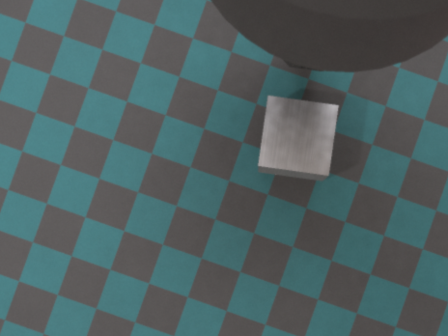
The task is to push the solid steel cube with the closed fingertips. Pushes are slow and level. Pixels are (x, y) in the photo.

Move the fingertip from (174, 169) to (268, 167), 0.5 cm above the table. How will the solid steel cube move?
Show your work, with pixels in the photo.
In the photo, it goes mostly right.
The center of mass is at (296, 140).
The push's line passes below the center of mass.
Pushing right, below the center of mass, turns it counterclockwise.
Answer: It slides, and turns counterclockwise by about 20° (seen from above).
